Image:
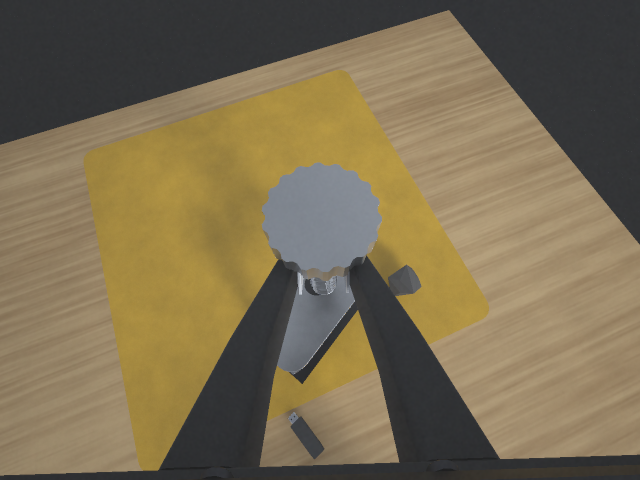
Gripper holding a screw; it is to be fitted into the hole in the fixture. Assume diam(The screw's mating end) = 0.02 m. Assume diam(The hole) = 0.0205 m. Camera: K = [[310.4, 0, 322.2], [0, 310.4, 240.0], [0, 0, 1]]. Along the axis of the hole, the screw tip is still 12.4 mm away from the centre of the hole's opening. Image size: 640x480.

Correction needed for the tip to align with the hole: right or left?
Left
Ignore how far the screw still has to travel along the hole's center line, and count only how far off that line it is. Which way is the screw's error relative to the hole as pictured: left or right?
Right
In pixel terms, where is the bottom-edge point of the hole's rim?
[316, 295]
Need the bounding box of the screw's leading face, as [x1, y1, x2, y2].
[311, 271, 335, 294]
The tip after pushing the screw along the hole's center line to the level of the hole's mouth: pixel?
[323, 286]
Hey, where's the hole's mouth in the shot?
[316, 282]
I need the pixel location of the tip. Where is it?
[323, 282]
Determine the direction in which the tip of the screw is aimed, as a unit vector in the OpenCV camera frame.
[0.01, 0.35, 0.94]
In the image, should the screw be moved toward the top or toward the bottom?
Top
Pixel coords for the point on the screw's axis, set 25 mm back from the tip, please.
[323, 274]
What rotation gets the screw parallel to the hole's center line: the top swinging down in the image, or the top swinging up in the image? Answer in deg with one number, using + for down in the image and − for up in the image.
0
